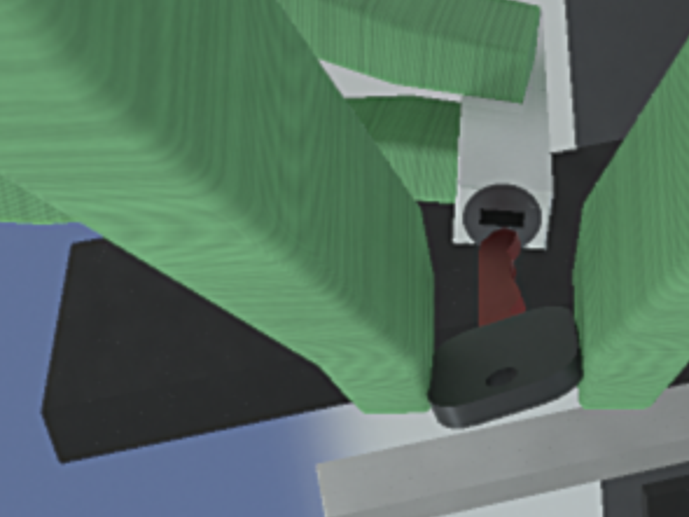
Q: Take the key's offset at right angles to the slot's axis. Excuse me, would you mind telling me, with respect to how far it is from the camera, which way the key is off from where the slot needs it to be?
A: Too far from the camera
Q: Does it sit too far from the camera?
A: Yes.
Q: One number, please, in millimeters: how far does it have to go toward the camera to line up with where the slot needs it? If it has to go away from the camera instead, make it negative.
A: +1.6 mm
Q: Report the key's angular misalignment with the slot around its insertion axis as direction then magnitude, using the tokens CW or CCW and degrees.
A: CCW 25
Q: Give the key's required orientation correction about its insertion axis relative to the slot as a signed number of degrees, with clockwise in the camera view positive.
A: 25°
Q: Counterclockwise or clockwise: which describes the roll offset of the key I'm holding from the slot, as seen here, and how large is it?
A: Counterclockwise, 25°.
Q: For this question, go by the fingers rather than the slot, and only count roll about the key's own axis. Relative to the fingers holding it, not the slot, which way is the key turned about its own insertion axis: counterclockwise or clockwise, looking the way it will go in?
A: Counterclockwise
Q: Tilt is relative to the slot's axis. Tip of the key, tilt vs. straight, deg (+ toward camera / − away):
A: -11°
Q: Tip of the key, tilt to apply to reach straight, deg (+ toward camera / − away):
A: 11°
